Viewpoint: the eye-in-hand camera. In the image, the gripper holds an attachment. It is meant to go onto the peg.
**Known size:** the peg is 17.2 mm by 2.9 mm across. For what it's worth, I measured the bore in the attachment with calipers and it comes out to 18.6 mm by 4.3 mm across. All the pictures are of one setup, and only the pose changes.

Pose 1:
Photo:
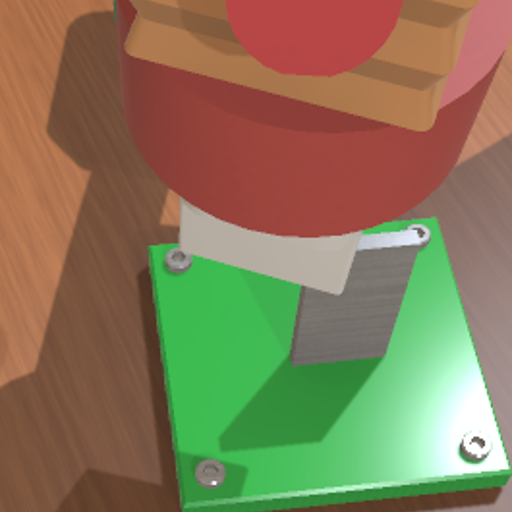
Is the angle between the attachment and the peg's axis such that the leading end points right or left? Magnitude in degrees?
2 deg left
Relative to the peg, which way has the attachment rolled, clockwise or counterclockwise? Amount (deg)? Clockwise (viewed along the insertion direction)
24 deg clockwise
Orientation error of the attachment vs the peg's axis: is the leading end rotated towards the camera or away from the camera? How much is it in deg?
9 deg away
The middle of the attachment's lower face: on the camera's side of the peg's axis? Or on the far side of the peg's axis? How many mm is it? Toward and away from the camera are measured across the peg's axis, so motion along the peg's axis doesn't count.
6.8 mm to the camera's side
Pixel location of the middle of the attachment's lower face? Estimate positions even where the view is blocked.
(269, 242)
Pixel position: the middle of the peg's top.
(364, 242)

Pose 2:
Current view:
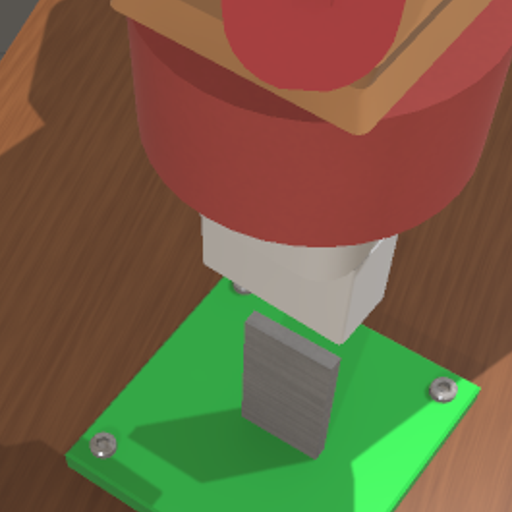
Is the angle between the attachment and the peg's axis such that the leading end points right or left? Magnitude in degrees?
0 deg
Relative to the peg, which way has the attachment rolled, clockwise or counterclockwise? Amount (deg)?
2 deg clockwise
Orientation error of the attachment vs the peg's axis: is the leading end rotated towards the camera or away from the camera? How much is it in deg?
2 deg away
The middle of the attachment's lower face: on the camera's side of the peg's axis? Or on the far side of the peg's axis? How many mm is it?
1.8 mm to the camera's side
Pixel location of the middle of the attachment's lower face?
(291, 279)
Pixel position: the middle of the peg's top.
(292, 339)

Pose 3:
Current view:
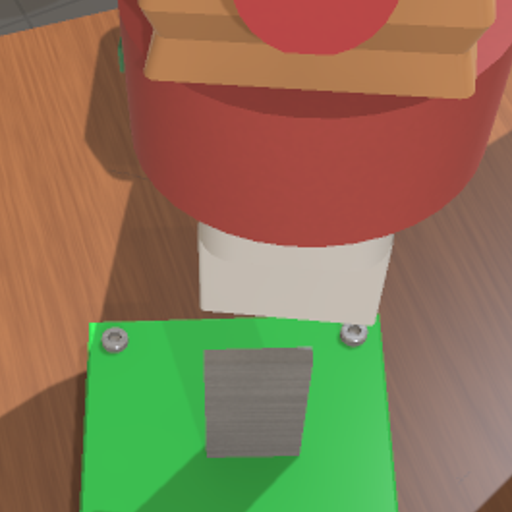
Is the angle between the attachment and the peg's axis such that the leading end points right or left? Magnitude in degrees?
0 deg
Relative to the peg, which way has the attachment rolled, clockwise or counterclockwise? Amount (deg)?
9 deg clockwise
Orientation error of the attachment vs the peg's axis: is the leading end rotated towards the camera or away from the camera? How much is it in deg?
0 deg
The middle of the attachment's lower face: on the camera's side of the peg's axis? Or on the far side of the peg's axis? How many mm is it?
4.0 mm to the far side
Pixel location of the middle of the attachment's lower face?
(290, 288)
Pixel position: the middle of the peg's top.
(258, 355)

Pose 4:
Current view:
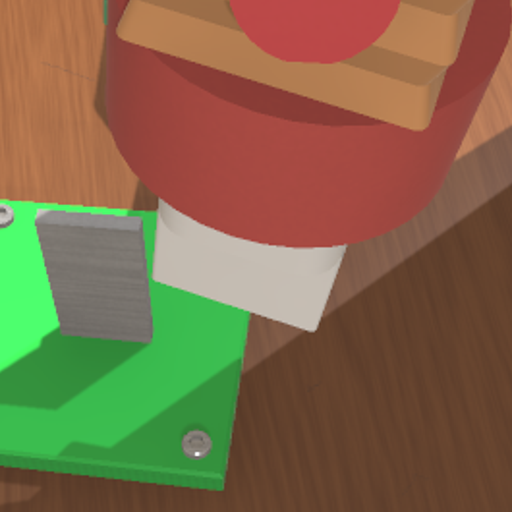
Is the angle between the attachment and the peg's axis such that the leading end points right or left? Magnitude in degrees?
7 deg left
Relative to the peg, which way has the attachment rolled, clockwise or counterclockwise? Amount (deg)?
10 deg clockwise
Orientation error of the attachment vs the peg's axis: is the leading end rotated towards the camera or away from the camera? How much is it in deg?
3 deg away
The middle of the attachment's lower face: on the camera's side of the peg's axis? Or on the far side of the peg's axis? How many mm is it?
17.3 mm to the camera's side
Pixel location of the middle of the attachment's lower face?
(243, 278)
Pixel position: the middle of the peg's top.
(88, 219)

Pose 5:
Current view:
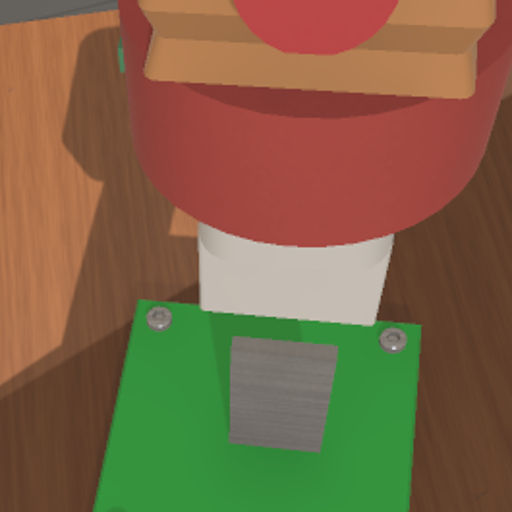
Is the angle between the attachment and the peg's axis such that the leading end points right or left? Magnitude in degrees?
0 deg
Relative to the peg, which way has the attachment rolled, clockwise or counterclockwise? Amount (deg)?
0 deg
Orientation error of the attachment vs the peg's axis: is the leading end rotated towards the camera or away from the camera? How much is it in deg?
0 deg
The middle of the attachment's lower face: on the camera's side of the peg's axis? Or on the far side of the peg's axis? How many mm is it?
0.0 mm
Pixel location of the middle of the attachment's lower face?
(290, 288)
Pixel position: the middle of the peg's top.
(284, 348)

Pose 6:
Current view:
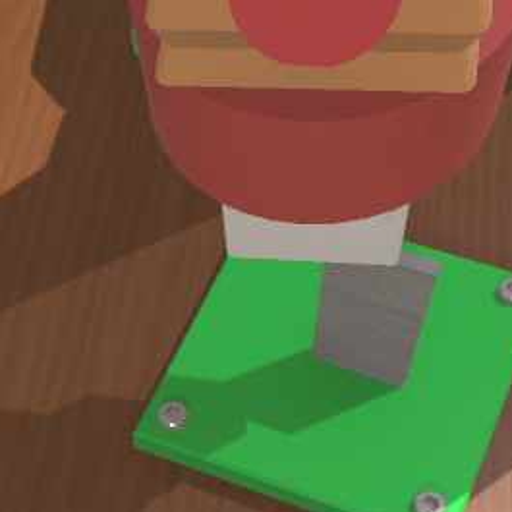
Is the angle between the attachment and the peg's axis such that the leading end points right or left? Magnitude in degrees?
2 deg right
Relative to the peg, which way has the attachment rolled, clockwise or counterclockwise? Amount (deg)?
15 deg counterclockwise
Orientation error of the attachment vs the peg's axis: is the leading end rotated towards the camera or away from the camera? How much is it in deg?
10 deg away
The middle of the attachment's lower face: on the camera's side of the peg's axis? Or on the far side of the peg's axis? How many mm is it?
1.2 mm to the far side
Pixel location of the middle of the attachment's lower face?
(314, 229)
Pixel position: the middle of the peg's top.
(383, 252)

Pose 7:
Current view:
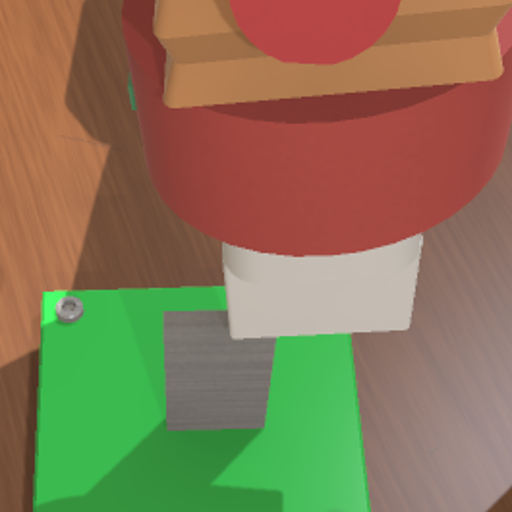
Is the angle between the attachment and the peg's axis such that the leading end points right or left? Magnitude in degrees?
6 deg right
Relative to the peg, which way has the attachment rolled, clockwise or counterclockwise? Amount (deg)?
3 deg clockwise
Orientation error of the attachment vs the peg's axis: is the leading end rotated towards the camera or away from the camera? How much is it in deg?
2 deg towards
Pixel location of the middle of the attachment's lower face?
(317, 305)
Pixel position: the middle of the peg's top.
(220, 317)
